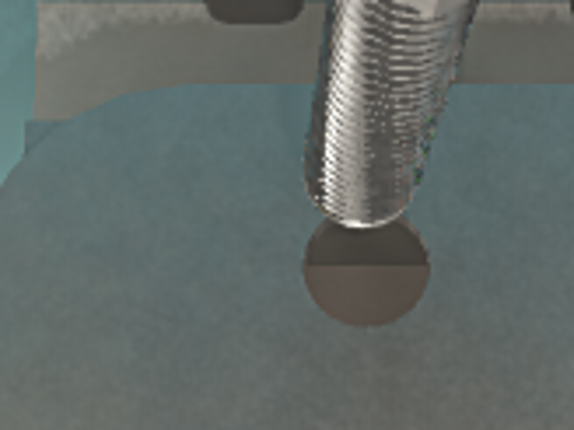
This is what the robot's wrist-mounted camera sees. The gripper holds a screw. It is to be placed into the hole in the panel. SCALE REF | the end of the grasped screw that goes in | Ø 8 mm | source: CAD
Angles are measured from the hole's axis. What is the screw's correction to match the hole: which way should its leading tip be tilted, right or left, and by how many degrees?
Right, 6 degrees

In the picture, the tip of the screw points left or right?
left

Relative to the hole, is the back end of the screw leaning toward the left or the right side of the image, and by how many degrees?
Toward the right side, 6 degrees

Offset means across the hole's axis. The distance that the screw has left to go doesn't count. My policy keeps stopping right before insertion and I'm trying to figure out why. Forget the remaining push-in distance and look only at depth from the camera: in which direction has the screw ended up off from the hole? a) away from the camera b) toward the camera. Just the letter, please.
a

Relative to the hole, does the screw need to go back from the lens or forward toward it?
Forward toward the lens, 2 mm.

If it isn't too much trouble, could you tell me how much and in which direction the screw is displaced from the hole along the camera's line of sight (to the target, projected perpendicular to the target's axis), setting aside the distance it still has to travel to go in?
2 mm away from the camera
